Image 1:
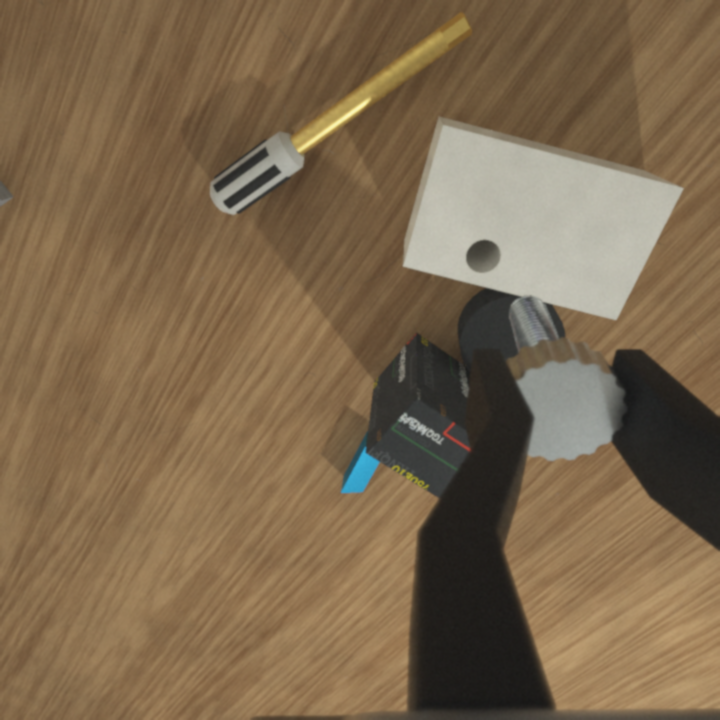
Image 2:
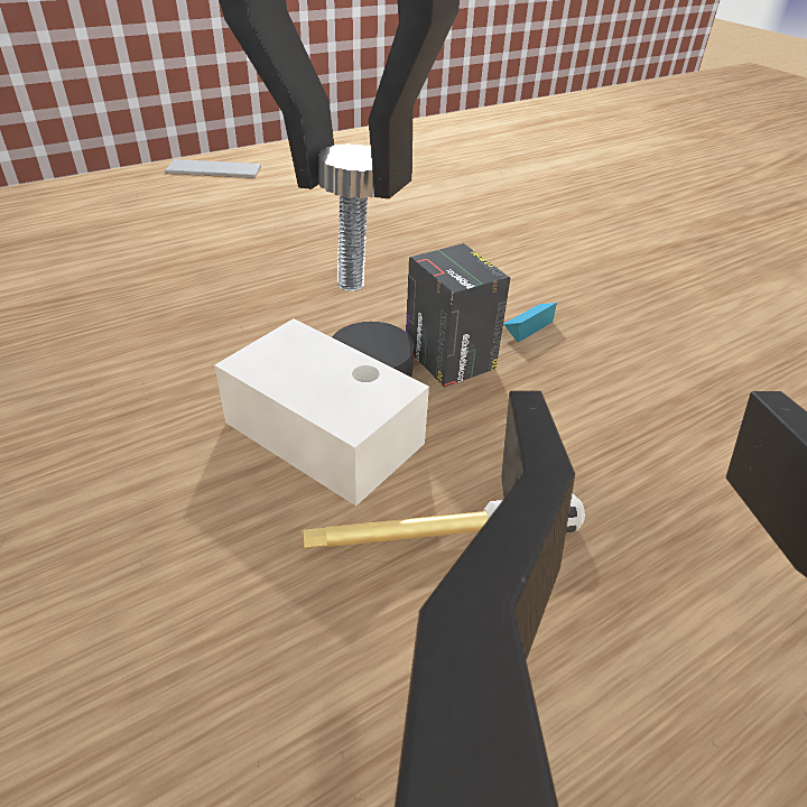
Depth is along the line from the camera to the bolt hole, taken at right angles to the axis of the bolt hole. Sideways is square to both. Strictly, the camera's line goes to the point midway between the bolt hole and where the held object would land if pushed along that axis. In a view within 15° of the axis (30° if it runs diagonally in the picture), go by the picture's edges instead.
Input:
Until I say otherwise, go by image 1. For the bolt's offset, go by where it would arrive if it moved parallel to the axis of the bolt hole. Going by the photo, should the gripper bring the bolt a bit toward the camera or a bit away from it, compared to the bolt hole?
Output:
A bit toward the camera, 8.2 mm.
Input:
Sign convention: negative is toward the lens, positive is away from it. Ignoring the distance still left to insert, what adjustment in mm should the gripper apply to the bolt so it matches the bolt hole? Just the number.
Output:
-8.2
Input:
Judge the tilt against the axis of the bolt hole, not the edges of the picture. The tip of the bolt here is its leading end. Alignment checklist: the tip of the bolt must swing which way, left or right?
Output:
left
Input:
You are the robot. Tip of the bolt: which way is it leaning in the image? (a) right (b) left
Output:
a
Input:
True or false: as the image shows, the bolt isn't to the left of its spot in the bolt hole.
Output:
True
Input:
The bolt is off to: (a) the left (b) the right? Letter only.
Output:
b
